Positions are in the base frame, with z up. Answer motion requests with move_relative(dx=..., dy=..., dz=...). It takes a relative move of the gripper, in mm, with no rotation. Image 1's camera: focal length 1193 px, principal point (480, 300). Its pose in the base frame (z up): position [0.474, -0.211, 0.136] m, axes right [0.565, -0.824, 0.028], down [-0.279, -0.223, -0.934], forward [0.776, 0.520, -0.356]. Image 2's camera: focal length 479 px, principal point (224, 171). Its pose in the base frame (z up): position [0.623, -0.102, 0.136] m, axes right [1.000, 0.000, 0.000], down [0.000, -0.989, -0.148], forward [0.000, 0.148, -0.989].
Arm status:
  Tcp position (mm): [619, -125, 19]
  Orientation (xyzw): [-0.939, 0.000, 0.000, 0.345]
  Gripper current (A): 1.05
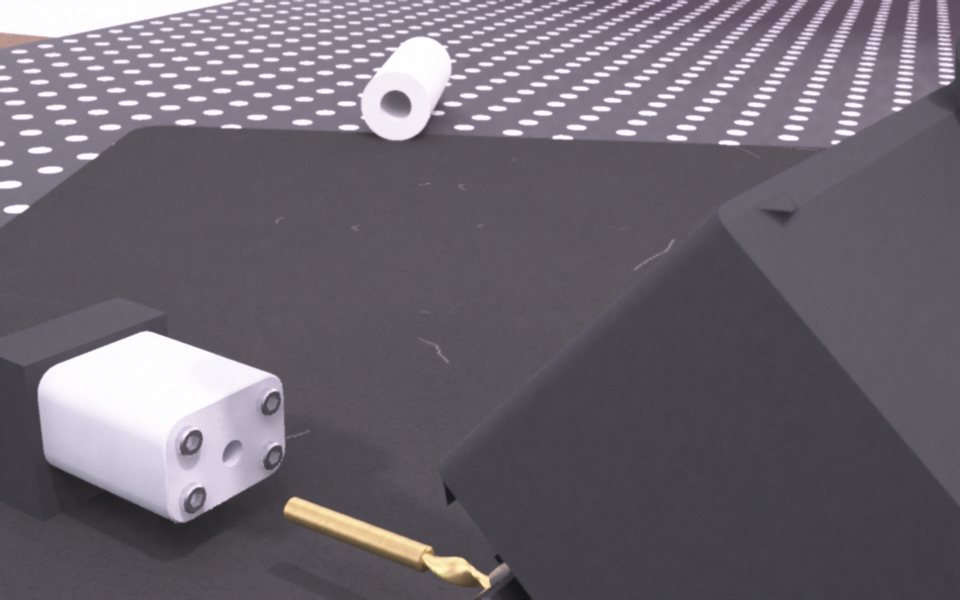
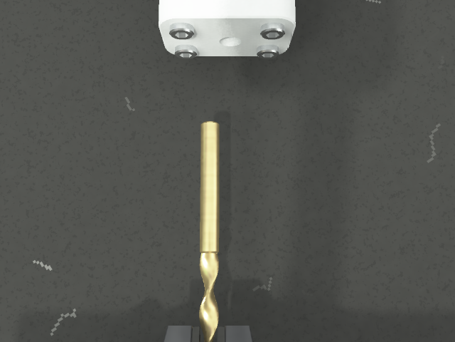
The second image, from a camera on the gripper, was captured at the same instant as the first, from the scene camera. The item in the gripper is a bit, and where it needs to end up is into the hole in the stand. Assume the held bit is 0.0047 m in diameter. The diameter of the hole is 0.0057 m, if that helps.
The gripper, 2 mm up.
move_relative(dx=0, dy=0, dz=2)
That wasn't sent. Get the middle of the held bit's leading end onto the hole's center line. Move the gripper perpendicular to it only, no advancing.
move_relative(dx=5, dy=0, dz=3)
